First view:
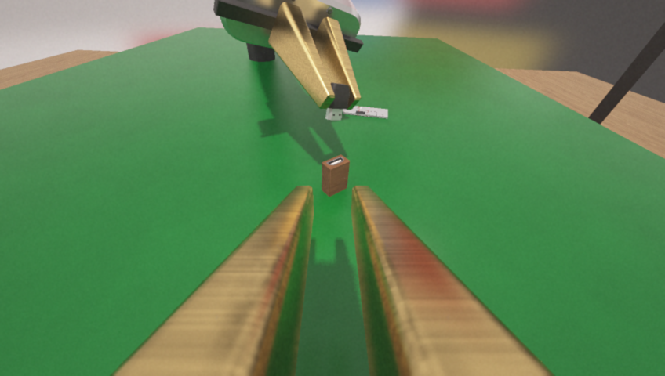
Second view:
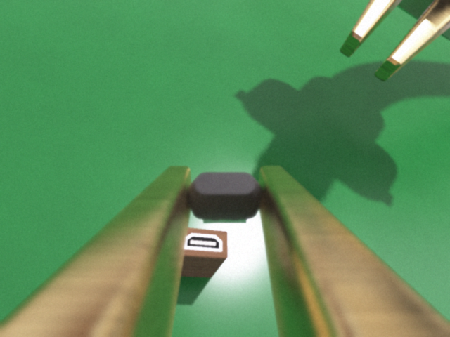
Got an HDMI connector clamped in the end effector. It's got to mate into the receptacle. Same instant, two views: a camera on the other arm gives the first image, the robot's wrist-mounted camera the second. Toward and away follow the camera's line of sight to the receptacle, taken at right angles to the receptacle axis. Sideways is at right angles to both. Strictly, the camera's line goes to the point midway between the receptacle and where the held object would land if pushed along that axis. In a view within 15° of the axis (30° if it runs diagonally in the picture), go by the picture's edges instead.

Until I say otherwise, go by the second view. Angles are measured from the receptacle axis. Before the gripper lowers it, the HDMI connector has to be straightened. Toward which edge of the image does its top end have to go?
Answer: Right

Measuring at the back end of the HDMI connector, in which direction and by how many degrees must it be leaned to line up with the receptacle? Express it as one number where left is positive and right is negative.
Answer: -10°

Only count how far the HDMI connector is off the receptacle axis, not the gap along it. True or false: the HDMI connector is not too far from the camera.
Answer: True

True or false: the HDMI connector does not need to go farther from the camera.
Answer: False

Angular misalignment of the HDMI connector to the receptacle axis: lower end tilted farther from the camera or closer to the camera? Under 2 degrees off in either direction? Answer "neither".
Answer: farther

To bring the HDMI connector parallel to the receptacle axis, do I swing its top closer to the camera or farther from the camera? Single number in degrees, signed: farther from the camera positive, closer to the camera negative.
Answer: 12
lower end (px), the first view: (334,119)
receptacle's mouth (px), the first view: (336,161)
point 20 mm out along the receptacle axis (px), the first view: (337,141)
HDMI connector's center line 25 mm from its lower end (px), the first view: (339,85)
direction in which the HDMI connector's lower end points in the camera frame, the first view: [-0.16, 0.88, 0.45]
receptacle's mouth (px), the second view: (203,242)
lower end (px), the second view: (224,217)
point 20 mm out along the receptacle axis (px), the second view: (213,223)
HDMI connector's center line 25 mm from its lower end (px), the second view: (224,184)
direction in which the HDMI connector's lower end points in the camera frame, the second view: [0.00, 0.47, 0.88]
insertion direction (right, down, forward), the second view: [-0.25, 0.55, 0.80]
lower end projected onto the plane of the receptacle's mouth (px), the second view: (203,253)
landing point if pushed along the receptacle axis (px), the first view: (332,158)

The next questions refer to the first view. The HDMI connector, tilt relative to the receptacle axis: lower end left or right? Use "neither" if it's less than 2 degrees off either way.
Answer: left
